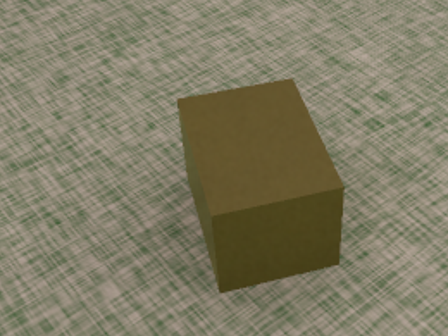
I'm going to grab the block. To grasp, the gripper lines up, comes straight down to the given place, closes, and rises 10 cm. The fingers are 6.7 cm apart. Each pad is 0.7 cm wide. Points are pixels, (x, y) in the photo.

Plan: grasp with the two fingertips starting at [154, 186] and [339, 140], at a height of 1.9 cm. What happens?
It's held firmly, and lifts cleanly.
